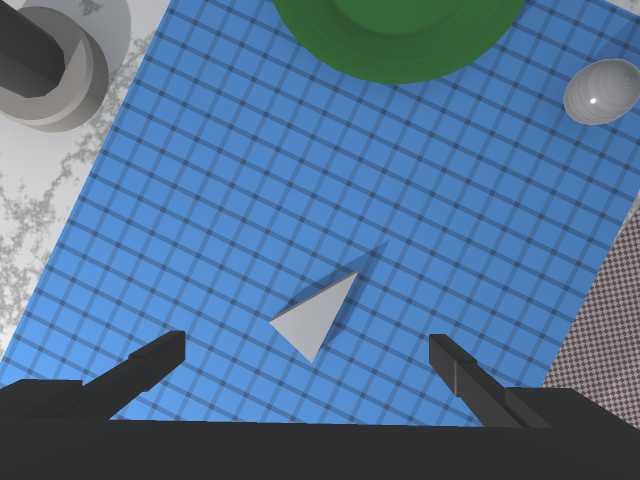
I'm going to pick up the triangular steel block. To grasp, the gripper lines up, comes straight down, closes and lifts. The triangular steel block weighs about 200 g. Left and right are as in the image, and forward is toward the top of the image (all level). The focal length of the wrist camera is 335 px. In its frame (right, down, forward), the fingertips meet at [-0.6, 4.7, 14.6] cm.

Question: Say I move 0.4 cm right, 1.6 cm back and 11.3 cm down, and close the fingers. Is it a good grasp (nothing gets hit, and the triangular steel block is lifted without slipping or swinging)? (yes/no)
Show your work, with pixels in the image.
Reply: Open fingertips: [253, 319] and [389, 321]
Their height above the table: 0.5 cm
Way in: clear.
The fingers overlap it by 1.0 cm from their tips.
Width at the pads: 4.8 cm
Once gripped, the pads press on it about 15° from head-on.
Weight: about 200 g
Center of mass: [313, 316], 1.0 cm horizontally from the middle of where it's gripped
The pads can hold that.
Answer: yes
